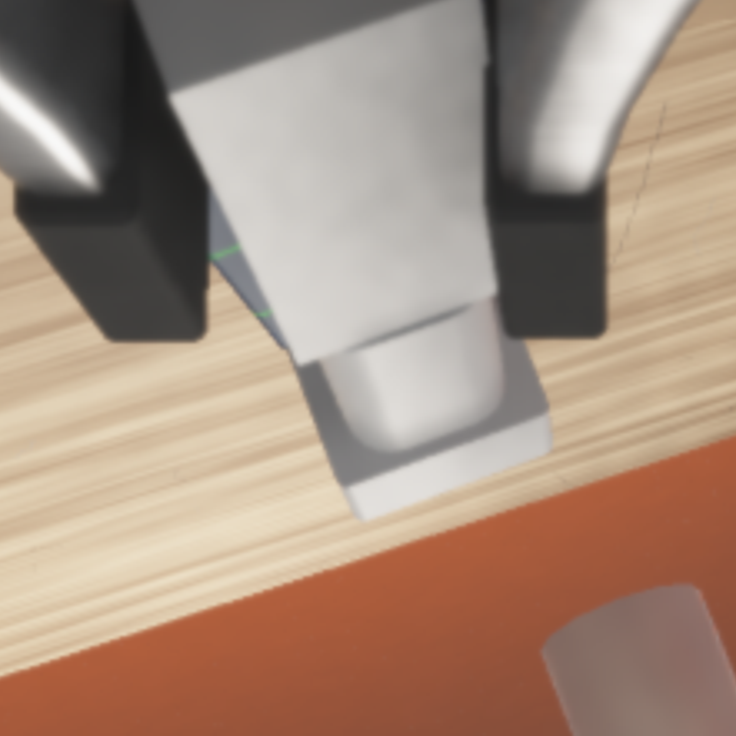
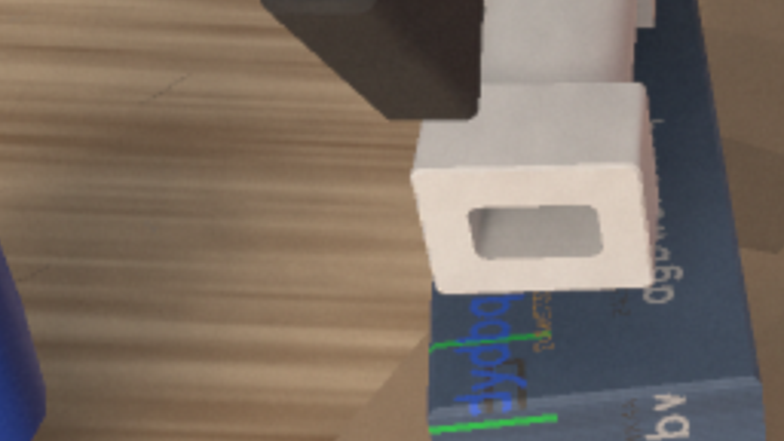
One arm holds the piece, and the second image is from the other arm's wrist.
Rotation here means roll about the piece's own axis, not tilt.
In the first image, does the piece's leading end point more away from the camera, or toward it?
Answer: away

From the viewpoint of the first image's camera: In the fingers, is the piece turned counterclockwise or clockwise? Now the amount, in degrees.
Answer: 20° counterclockwise

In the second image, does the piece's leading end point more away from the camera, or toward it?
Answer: toward
